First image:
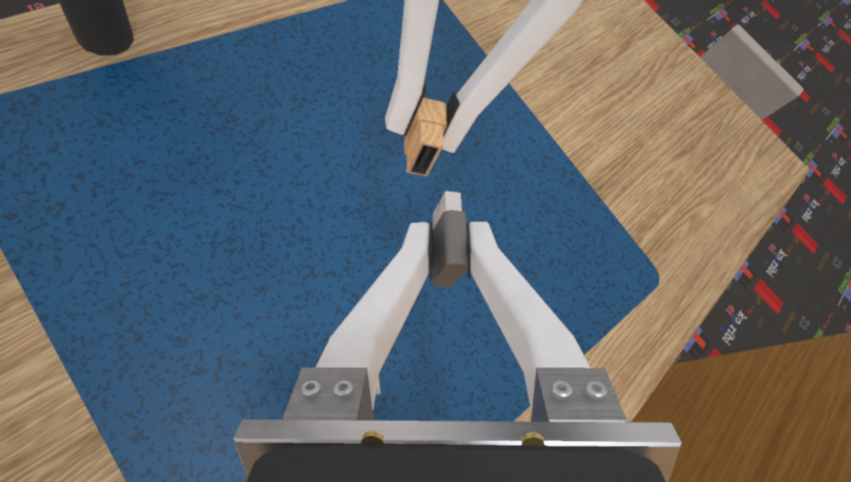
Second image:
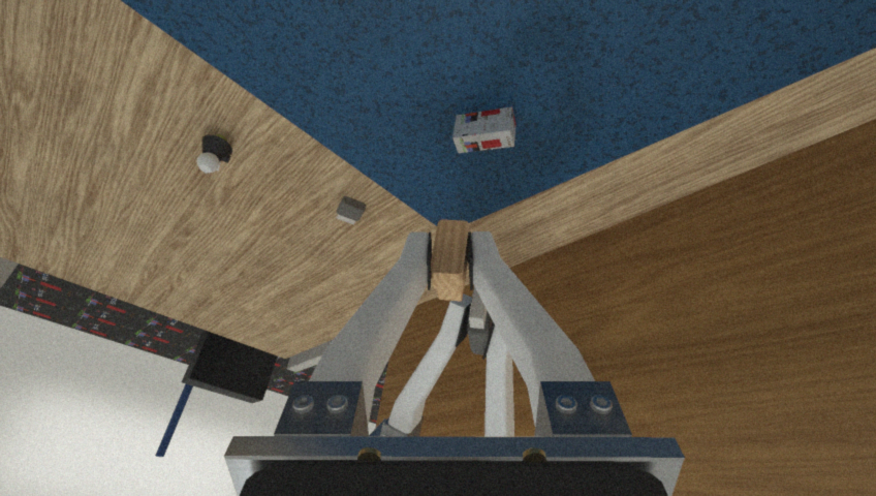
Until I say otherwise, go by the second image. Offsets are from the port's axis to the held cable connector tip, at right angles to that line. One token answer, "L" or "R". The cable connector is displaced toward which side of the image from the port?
R
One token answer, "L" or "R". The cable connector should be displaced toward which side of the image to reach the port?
L
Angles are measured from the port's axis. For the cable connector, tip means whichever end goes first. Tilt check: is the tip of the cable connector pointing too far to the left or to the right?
left
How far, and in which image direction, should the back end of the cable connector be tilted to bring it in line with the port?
2° to the left
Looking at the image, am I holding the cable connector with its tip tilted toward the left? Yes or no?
Yes
